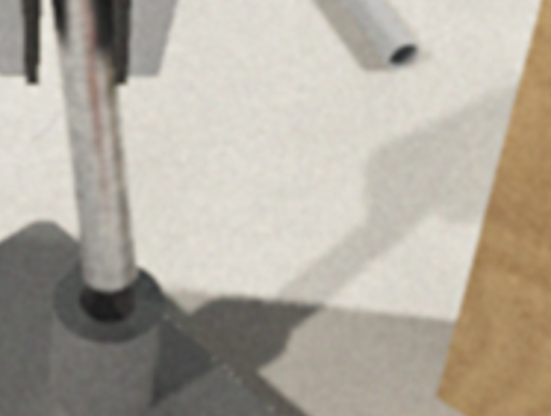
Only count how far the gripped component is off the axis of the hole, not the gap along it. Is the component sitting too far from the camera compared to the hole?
No
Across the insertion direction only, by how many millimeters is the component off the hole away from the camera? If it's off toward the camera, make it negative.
-1 mm
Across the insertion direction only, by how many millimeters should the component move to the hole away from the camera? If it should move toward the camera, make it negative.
+1 mm
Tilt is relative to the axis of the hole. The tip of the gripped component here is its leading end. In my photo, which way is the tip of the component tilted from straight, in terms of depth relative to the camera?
Toward the camera
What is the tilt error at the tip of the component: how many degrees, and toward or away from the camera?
4.4° toward the camera
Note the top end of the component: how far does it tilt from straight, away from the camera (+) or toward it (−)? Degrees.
4.4°
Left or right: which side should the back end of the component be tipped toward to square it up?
Right
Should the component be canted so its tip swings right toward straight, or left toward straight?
Left
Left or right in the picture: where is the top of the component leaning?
Left
